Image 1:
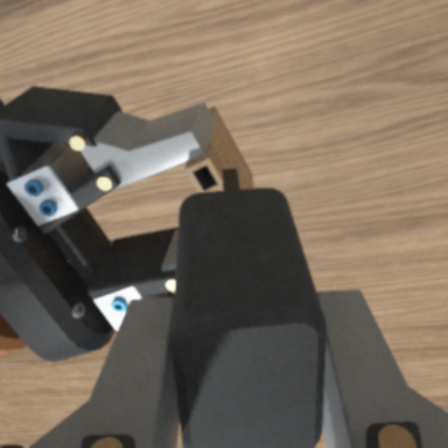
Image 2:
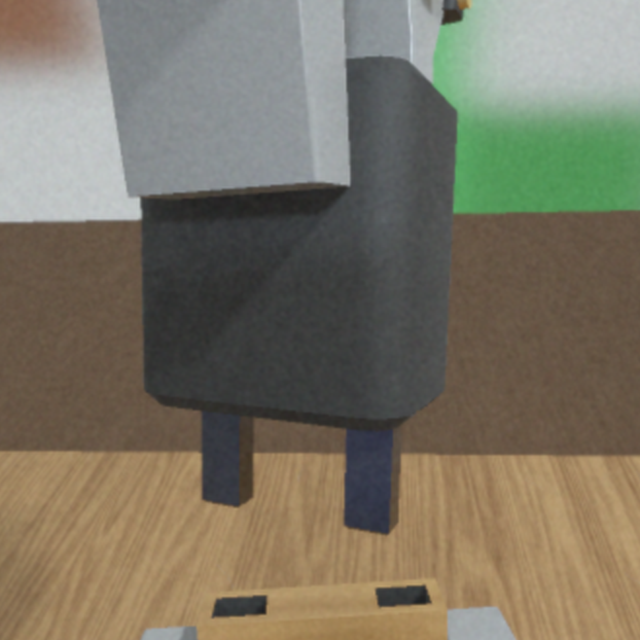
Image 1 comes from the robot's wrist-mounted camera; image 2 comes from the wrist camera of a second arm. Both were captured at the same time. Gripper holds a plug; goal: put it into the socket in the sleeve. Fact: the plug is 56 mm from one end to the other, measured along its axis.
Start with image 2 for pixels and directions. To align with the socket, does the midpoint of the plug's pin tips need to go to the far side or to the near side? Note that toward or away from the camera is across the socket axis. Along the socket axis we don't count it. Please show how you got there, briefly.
Image 2: tip at x=295, y=514, socket at x=321, y=601
Image 1: tip at x=231, y=212, socket at x=222, y=207
Let g be the gap along the axis, d the offset away from image 2's camera, and s the offset to the right in image 2
s ≈ -2.9 mm
In image 2 it looks 11.5 mm out along the axis: 0.86 g + 0.51 d + 0.01 s = 11.5
In image 1 it looks 2.5 mm across the axis (right is positive): 0.86 d + 0.51 s = 2.5
Solving: g = 10.7 mm, d = 4.6 mm
Final answer: Near side

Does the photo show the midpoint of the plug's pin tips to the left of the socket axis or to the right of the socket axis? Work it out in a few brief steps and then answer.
Tip at x=295, y=514, socket at x=321, y=601
Gap along the axis ≈ 10.7 mm
Pushed straight in, it lands at x=300, y=584
Its miss has a component of 20.8 px left
Scale that way ≈ 7.23 px/mm
Offset = 20.8 / 7.23 = 2.9 mm
Final answer: Left

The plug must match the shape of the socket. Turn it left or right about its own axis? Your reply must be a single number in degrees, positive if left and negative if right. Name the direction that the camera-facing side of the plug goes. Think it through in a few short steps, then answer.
Across its tip, its midline runs from x=209, y=498 to x=393, y=532
Matched to the socket, that would run from x=193, y=513 to x=397, y=514
So it's rolled about 25° left
Final answer: -25

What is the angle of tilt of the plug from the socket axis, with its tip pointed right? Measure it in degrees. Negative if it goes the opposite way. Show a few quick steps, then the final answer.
Tip at x=295, y=514
30 mm back along its center line: x=299, y=297
If it were straight, that would be at x=283, y=298
The difference has a component of 16.1 px right
At about 7.62 px/mm, that's 16.1 / 7.62 = 2.1 mm
Its rear end leans asin(2.1 / 30) = 4° that way, so its tip points left
Final answer: -4

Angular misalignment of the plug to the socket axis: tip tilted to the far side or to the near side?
Near side

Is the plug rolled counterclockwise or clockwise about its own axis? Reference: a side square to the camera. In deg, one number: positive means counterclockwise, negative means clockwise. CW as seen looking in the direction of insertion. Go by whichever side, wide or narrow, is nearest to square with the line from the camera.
-25
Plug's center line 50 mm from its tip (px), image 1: x=249, y=370
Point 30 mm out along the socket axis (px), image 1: x=219, y=272
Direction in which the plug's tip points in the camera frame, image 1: [-0.09, -0.36, 0.93]
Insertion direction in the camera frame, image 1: [-0.02, -0.32, 0.95]
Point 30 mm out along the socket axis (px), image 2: x=310, y=384
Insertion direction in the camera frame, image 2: [0.04, 0.98, 0.18]
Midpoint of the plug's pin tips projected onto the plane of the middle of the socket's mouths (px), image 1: x=231, y=193

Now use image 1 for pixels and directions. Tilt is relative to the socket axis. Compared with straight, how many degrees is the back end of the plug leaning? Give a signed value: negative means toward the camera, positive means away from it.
+2°
